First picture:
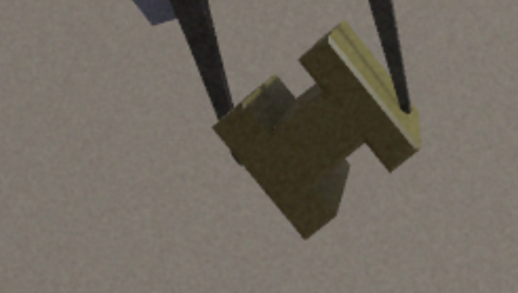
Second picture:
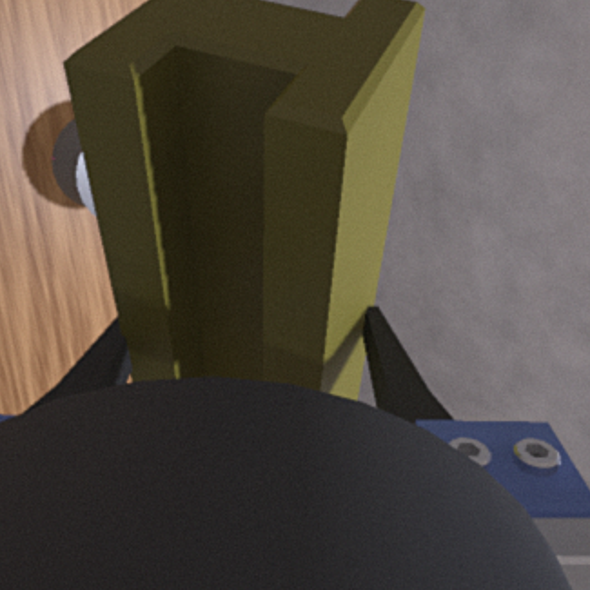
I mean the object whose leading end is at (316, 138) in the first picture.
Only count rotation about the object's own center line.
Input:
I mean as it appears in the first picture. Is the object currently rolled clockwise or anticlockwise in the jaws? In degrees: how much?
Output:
anticlockwise, 21°

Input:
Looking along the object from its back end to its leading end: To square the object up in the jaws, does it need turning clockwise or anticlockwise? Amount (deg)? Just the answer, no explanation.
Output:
anticlockwise, 21°

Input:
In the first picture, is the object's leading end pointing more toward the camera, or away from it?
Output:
toward
